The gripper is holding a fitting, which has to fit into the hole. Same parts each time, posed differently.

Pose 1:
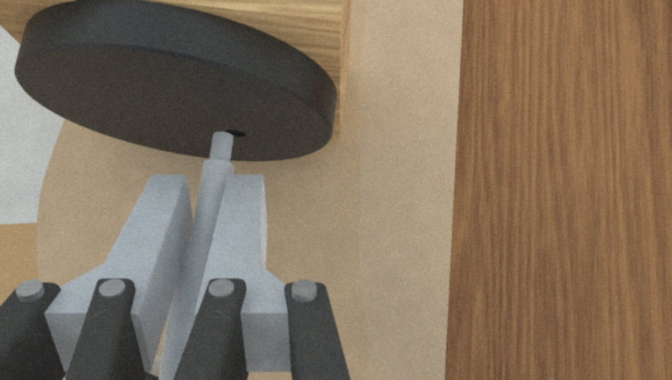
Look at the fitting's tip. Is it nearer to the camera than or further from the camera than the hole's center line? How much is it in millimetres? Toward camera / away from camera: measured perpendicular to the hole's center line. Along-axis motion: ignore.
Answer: Nearer, 10.1 mm
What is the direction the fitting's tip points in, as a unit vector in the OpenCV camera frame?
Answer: [0.08, -0.94, 0.34]

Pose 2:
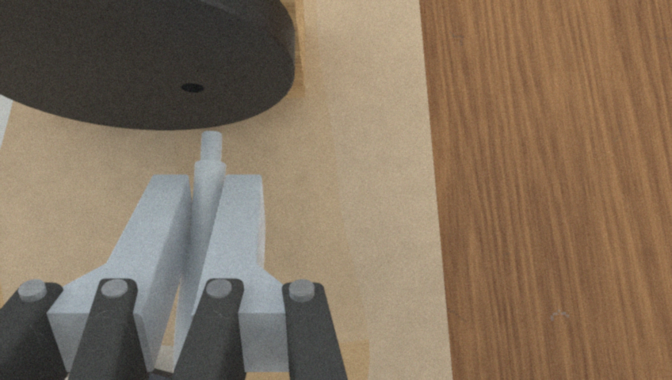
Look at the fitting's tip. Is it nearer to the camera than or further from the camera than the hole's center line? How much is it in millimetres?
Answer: Further, 0.8 mm
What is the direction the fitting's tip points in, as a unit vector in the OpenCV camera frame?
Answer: [0.00, -0.96, 0.26]

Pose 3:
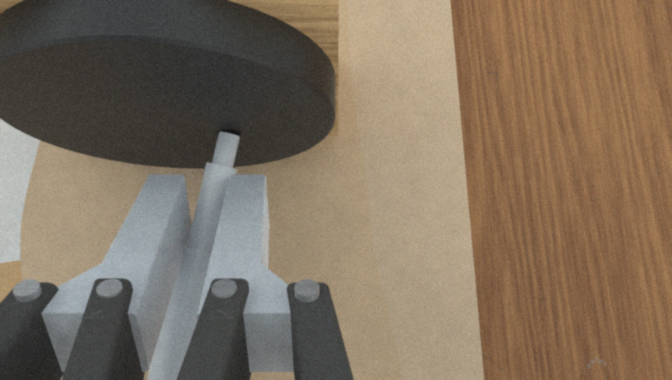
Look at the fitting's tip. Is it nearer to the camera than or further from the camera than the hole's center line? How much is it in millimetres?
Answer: Nearer, 1.7 mm
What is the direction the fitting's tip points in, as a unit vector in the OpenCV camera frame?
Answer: [0.22, -0.97, 0.04]

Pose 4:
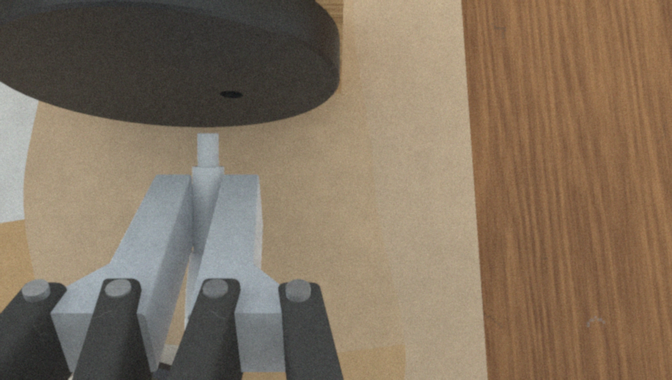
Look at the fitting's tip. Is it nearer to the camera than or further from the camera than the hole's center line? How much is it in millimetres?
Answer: Further, 1.2 mm
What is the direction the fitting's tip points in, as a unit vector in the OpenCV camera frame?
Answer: [0.01, -1.00, -0.09]

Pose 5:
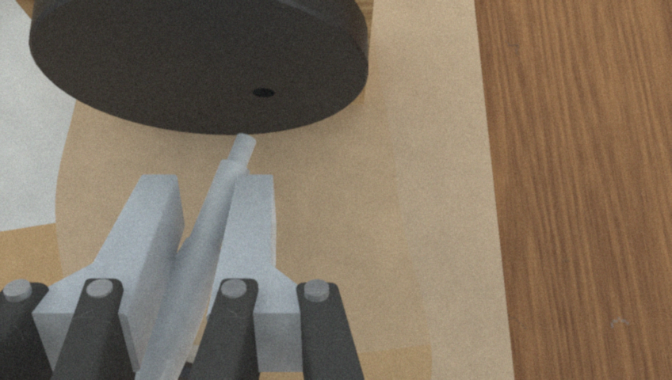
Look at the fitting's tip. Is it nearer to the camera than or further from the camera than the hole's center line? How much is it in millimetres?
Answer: Further, 0.8 mm
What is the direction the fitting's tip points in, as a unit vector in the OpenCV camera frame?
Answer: [0.32, -0.91, 0.28]

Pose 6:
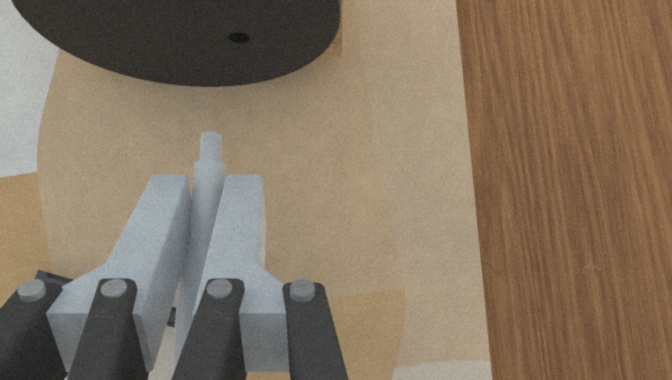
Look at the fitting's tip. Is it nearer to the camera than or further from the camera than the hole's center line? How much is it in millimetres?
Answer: Further, 2.6 mm
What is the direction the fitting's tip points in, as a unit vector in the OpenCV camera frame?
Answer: [-0.01, -0.96, 0.29]

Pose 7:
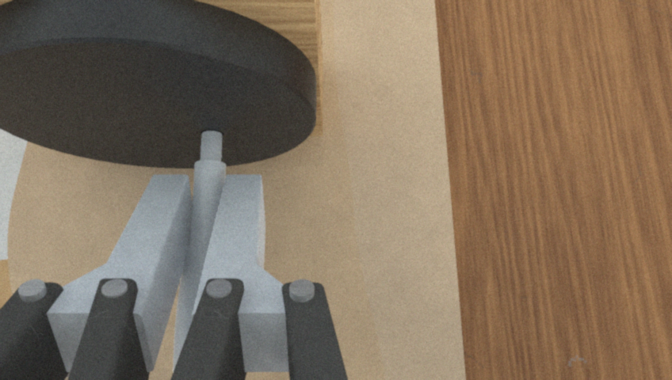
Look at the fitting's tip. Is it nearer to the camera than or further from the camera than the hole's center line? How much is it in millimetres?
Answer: 0.0 mm
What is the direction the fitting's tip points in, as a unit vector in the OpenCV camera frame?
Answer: [0.00, -0.96, 0.26]

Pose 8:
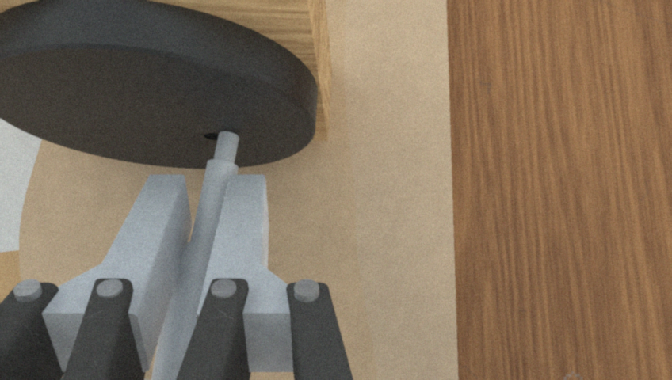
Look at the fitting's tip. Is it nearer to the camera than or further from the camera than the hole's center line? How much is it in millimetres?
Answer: Nearer, 3.5 mm
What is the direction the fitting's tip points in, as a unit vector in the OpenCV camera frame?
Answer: [0.15, -0.94, 0.29]
